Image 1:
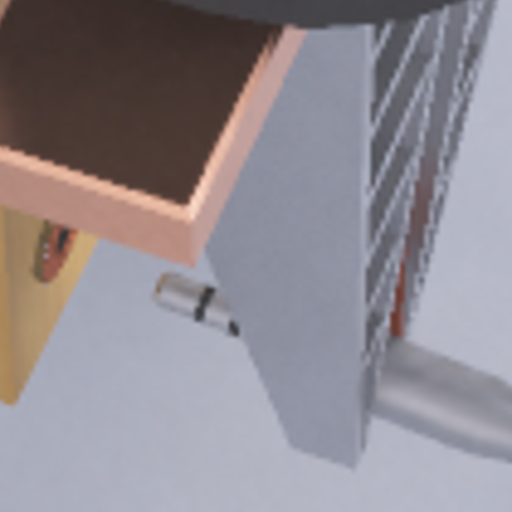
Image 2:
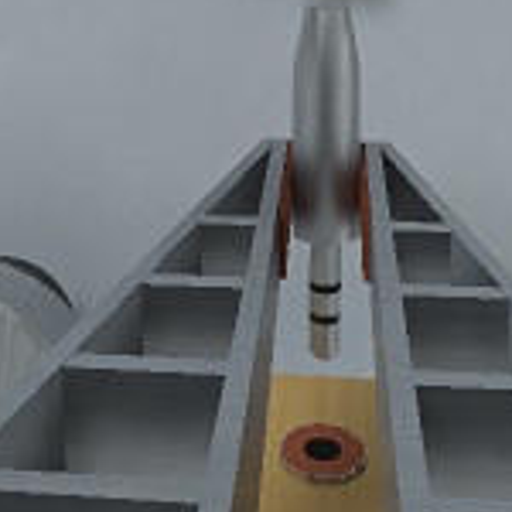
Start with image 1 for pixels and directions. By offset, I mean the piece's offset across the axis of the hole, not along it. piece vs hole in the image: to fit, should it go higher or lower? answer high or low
high

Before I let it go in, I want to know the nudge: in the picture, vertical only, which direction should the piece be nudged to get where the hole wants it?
Up

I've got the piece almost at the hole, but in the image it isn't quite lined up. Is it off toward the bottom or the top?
bottom

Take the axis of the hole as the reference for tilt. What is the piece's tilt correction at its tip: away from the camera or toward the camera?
The tip needs 3° away from the camera.

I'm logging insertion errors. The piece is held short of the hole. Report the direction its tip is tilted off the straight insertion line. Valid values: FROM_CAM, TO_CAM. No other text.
TO_CAM

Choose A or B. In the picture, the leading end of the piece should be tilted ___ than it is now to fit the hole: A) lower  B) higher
A

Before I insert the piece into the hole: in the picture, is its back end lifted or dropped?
Dropped

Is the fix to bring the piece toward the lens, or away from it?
Toward the lens, 2.4 mm.

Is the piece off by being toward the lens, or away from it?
Away from the lens, 2.4 mm.
